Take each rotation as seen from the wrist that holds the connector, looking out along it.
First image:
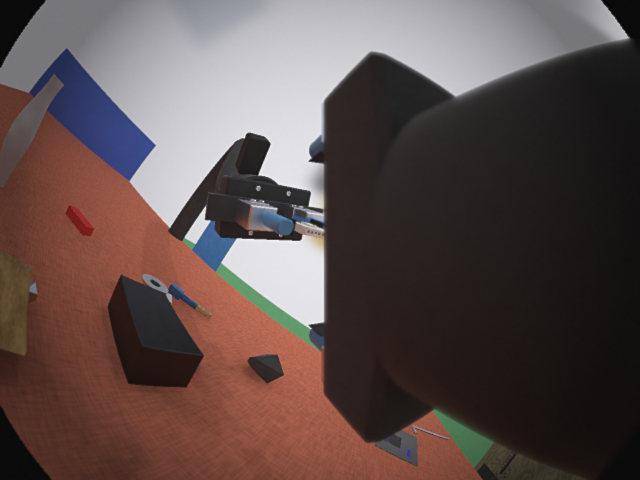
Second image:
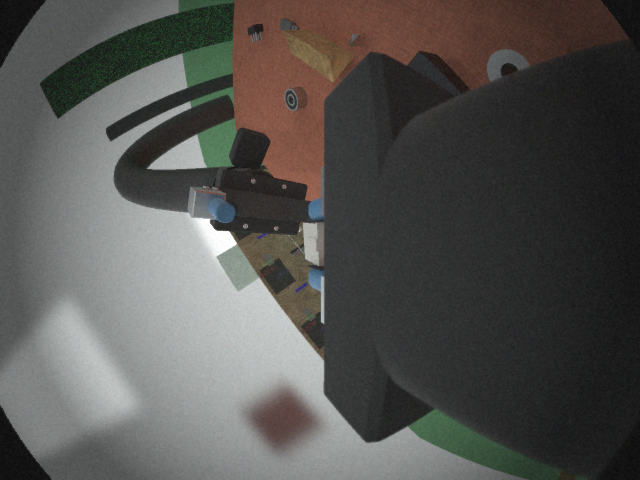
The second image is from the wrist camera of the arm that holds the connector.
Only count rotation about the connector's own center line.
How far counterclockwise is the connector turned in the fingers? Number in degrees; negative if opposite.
+5.9
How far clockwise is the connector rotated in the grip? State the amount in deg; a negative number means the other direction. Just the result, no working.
-5.9
